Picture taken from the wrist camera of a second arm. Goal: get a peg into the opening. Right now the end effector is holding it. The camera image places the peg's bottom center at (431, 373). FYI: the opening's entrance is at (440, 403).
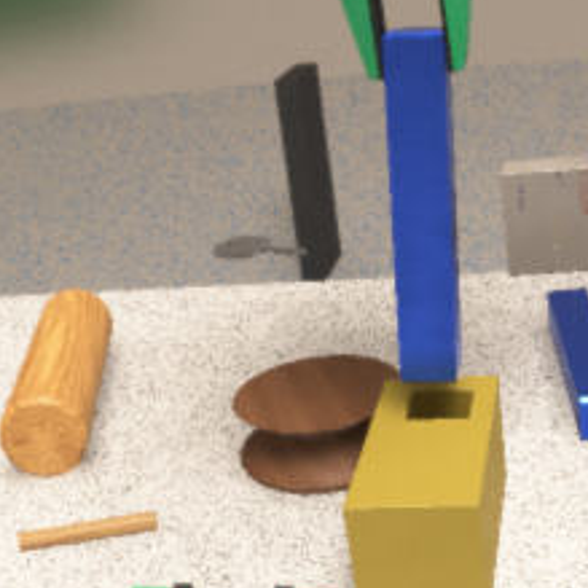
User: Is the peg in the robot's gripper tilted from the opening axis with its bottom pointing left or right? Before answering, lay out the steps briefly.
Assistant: Bottom at (431, 373)
50 mm back along its center line: (424, 204)
If it were straight, that would be at (413, 208)
The difference has a component of 11.2 px right
At about 3.65 px/mm, that's 11.2 / 3.65 = 3.1 mm
Its upper end leans asin(3.1 / 50) = 4° that way, so its bottom points left
Final answer: Left
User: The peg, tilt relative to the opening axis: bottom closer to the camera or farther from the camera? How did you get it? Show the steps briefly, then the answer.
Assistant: If it were straight, the peg would be seen about 65° from end-on
It's seen about 68° from end-on
Its upper end leans 68 - 65 = 3° farther from the camera, so its bottom points closer to the camera
Final answer: Closer
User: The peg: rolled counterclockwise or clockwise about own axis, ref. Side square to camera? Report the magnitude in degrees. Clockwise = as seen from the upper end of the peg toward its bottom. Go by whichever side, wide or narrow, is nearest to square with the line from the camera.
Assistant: Clockwise, 8°
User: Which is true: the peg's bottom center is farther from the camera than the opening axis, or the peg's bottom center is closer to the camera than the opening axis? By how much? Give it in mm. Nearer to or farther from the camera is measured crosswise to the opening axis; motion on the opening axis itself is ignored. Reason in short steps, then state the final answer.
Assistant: Bottom at (431, 373), opening at (440, 403)
Gap along the axis ≈ 9.9 mm
Pushed straight in, it lands at (435, 404)
Its miss has a component of 0.5 px farther from the camera
Scale that way ≈ 1.53 px/mm
Offset = 0.5 / 1.53 = 0.3 mm
Final answer: Farther, 0.3 mm
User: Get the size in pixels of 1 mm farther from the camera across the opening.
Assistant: 1.5
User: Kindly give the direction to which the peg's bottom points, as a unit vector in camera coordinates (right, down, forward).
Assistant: [0.04, 0.95, 0.30]
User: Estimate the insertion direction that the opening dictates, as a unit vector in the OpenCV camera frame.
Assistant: [0.10, 0.93, 0.35]
